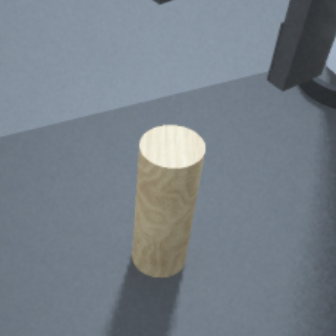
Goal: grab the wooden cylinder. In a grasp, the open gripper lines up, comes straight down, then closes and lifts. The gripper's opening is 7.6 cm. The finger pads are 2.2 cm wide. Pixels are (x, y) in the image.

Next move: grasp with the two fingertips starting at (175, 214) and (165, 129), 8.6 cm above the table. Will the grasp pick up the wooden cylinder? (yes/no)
yes
